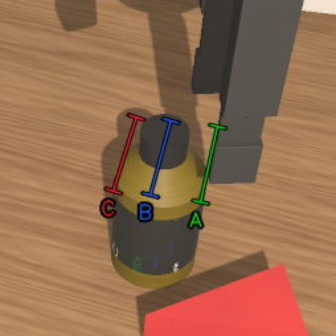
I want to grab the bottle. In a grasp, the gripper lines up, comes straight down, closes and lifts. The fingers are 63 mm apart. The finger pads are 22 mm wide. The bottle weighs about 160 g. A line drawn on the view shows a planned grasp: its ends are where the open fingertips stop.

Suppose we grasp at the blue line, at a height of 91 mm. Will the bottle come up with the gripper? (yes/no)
yes
